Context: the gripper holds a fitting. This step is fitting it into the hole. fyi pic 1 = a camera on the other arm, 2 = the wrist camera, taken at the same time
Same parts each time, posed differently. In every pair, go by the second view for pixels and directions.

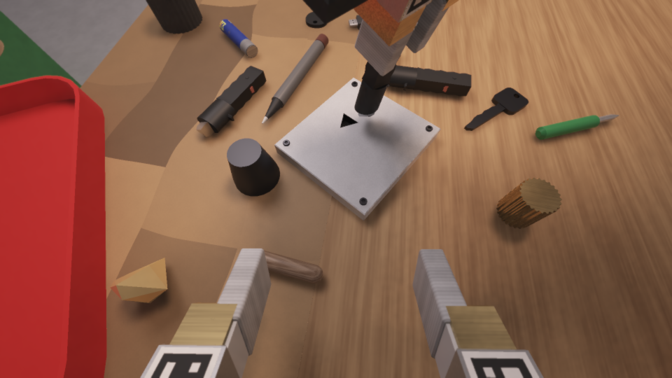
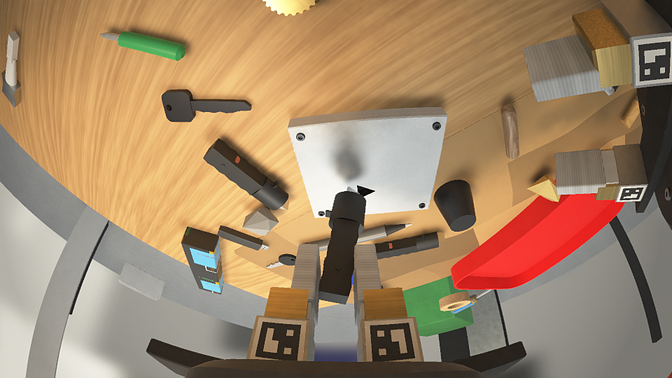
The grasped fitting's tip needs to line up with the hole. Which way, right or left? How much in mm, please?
Right, 6.8 mm
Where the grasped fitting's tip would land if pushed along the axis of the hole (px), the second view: [351, 183]
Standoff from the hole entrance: 6.5 mm

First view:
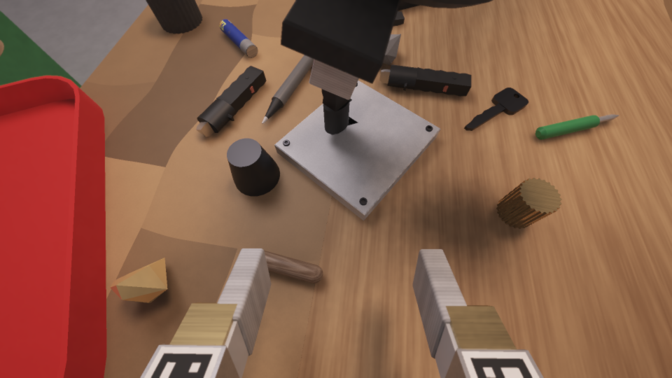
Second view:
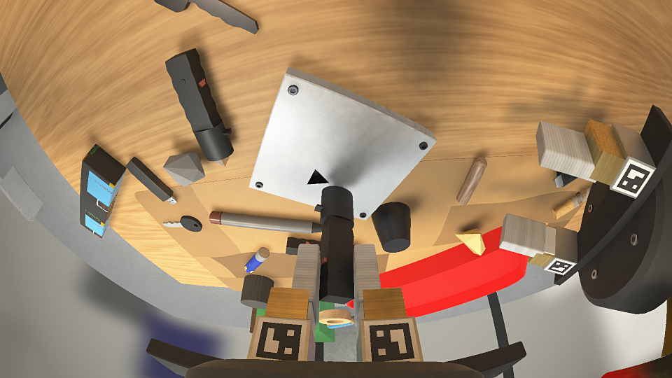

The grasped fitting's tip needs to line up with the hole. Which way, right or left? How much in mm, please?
Left, 11.0 mm
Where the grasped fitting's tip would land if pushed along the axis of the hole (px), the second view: [337, 184]
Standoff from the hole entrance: 1.2 mm

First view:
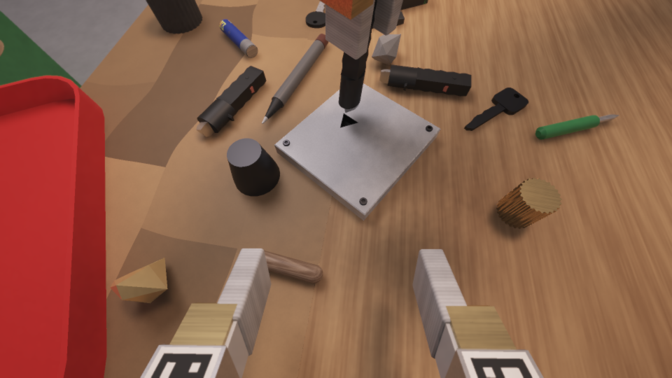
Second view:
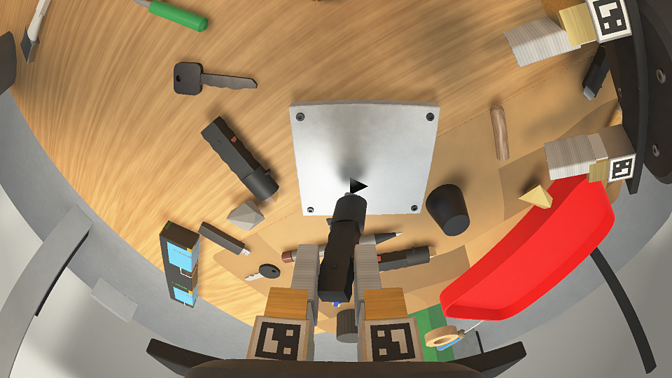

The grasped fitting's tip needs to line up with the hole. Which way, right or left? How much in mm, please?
Right, 2.3 mm
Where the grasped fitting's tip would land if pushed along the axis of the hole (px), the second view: [352, 188]
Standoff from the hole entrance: 8.1 mm

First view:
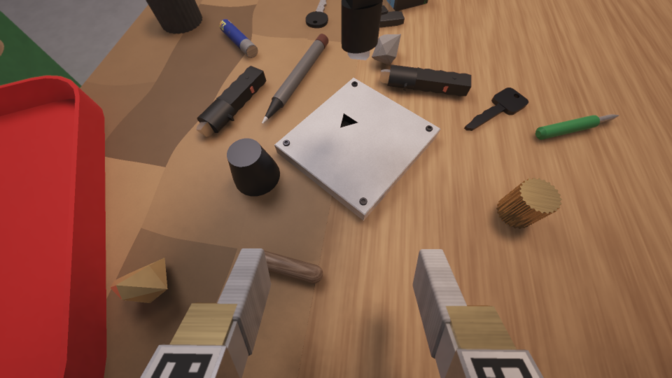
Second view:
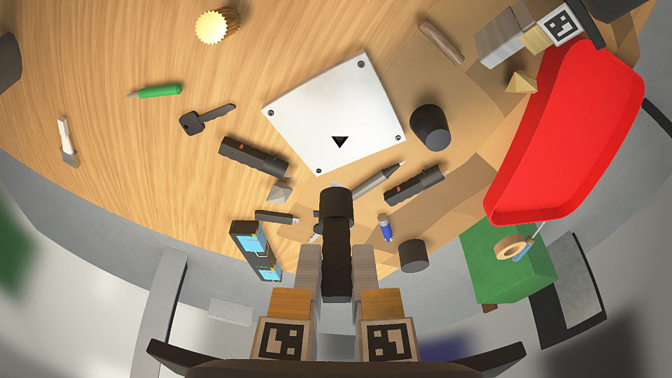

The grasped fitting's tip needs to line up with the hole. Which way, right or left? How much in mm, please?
Right, 2.6 mm
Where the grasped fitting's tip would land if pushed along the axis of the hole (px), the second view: [336, 134]
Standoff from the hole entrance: 50.2 mm
